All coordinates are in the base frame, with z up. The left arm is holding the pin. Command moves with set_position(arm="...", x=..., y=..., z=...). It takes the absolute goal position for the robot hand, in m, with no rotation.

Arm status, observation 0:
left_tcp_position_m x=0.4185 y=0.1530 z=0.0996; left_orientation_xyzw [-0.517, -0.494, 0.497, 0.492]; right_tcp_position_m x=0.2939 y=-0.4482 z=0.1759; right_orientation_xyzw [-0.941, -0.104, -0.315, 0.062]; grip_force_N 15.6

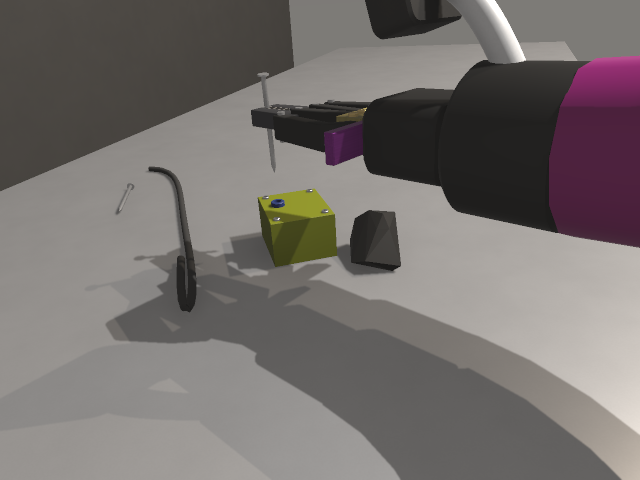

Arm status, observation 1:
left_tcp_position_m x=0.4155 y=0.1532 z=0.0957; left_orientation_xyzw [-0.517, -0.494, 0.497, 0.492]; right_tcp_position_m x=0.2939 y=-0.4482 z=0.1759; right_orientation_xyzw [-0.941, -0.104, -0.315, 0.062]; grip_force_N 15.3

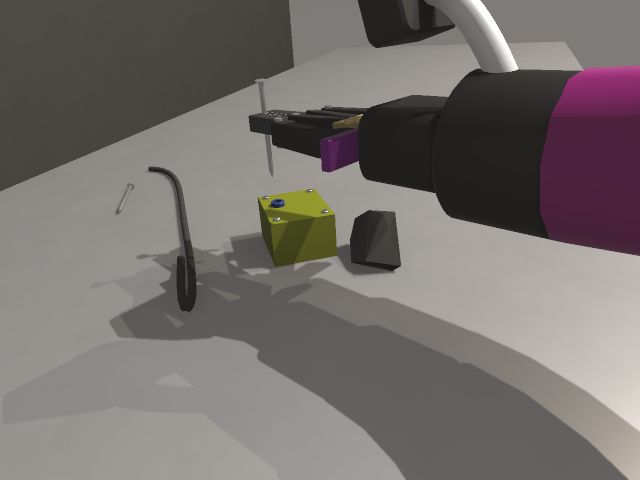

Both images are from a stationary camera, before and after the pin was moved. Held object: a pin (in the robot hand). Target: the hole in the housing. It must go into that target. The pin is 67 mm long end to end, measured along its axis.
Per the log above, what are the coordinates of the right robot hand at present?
x=0.2939 y=-0.4482 z=0.1759
